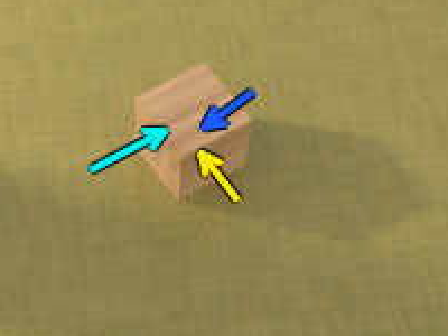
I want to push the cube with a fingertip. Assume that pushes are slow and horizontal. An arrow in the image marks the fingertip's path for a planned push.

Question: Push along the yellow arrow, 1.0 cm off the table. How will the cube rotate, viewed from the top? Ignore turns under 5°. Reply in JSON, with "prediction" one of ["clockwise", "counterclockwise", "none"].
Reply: {"prediction": "none"}
